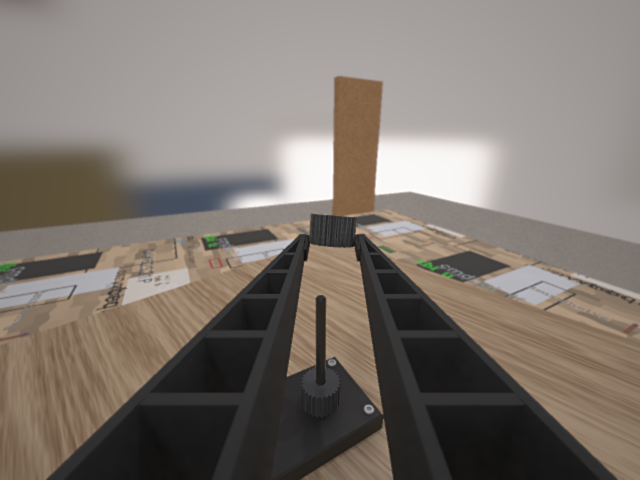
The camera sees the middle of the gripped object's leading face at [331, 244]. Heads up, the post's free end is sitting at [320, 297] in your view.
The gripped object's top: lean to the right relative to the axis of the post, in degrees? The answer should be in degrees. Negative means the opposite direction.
4
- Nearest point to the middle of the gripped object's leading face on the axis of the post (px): [320, 249]
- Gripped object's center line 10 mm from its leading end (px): [333, 222]

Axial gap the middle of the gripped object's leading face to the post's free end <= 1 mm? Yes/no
No

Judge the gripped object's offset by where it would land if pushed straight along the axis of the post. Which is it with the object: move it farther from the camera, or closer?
Move it closer to the camera, 6.5 mm.

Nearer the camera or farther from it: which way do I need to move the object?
Nearer the camera.
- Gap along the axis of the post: 23.7 mm
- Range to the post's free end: 13.3 cm
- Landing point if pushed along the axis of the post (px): [330, 290]

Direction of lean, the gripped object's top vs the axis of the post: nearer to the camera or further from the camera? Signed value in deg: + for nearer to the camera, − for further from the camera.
-14

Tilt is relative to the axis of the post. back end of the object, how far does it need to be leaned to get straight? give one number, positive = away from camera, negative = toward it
-14°
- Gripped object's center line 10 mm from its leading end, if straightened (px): [331, 223]
